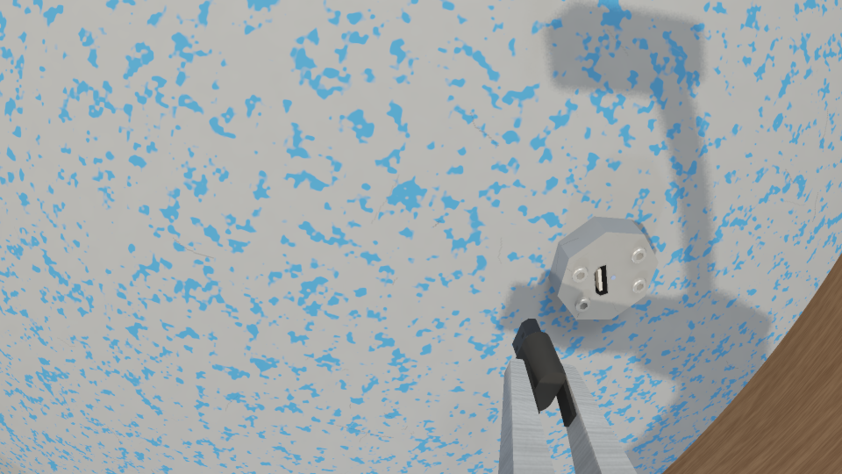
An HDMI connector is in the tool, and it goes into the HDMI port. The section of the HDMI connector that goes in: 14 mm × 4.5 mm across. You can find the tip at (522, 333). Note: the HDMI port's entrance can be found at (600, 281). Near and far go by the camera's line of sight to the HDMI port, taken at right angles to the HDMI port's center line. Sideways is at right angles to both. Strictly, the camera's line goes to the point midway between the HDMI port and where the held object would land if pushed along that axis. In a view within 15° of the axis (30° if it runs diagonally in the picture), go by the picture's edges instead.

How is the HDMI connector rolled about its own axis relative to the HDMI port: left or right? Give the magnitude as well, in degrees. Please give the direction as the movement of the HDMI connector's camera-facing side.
Right, 28.3°
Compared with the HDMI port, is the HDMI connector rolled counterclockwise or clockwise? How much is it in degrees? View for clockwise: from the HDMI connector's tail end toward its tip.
Clockwise, 28.3°
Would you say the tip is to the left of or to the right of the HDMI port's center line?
Left
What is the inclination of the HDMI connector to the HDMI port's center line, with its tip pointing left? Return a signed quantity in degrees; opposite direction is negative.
0.1
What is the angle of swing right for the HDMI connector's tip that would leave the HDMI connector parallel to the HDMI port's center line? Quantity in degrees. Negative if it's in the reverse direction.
0.1
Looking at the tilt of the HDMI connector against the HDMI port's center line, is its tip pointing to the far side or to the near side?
Near side
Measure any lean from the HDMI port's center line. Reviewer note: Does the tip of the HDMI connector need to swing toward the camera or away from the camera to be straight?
The tip needs to swing 2.6° away from the camera.
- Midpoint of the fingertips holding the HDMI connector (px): (539, 366)
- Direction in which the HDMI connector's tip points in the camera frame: [-0.11, -0.53, 0.84]
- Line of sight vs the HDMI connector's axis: 47.7°
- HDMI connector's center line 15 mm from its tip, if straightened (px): (534, 364)
